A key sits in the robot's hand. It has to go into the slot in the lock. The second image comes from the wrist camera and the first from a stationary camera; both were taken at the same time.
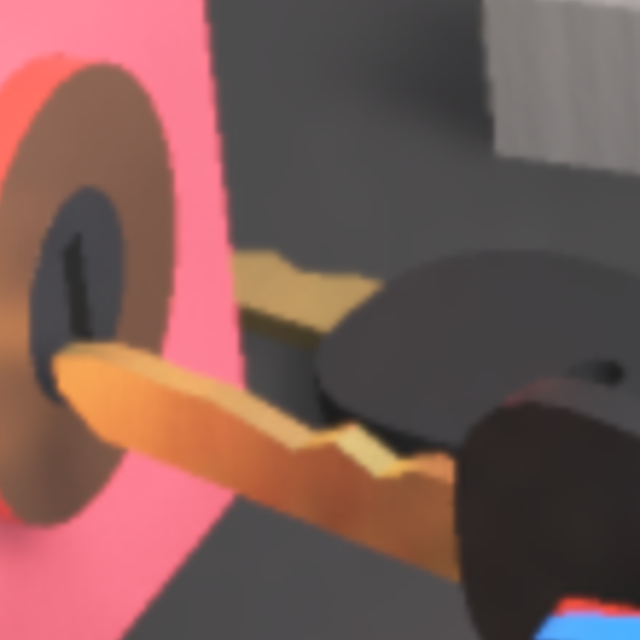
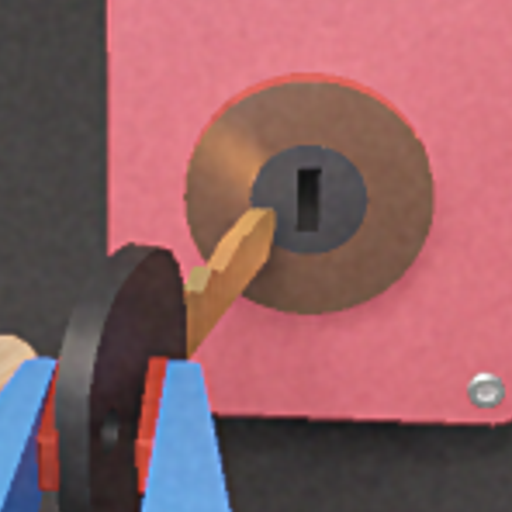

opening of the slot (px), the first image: [76, 296]
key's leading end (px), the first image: [67, 364]
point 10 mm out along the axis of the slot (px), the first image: [228, 322]
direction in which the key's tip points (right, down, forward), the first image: [-0.79, -0.37, 0.48]
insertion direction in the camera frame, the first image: [-0.93, -0.20, 0.30]
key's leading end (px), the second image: [266, 218]
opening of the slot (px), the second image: [308, 200]
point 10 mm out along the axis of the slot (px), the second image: [310, 233]
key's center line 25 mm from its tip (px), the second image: [193, 307]
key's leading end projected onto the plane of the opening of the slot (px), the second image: [266, 213]
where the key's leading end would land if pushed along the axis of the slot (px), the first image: [45, 360]

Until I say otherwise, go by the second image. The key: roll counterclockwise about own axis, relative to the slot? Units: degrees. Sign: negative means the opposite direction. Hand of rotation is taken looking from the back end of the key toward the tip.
1

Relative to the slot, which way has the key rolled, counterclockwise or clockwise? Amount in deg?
1° counterclockwise

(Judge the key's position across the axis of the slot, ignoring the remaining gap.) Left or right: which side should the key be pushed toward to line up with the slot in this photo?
right

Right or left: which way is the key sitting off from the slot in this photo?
left

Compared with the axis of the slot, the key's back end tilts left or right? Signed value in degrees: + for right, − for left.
-16

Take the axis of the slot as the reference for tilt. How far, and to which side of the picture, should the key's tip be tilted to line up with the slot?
16° to the left

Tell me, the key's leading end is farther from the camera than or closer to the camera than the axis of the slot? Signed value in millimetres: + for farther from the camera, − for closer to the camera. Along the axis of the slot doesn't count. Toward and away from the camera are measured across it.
1

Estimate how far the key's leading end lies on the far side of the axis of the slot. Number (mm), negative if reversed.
1

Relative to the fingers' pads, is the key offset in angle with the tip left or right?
right

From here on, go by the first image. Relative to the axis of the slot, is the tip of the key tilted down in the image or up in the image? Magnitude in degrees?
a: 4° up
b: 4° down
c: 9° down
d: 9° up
d
